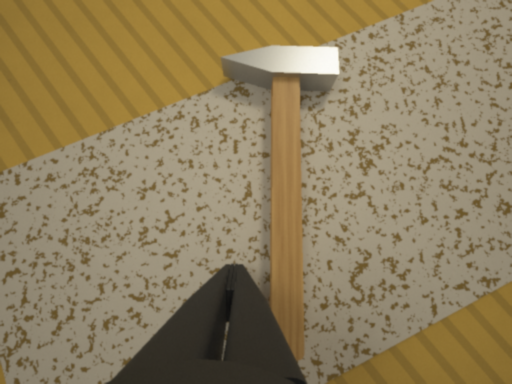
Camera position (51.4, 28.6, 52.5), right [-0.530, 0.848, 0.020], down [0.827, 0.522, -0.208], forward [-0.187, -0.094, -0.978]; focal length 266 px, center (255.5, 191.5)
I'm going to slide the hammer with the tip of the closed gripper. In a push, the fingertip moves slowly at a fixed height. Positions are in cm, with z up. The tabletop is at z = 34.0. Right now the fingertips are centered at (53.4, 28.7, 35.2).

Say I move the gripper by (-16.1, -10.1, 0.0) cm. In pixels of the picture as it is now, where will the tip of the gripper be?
(238, 19)

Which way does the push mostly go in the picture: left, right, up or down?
up

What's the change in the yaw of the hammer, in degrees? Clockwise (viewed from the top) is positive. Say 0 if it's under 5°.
41
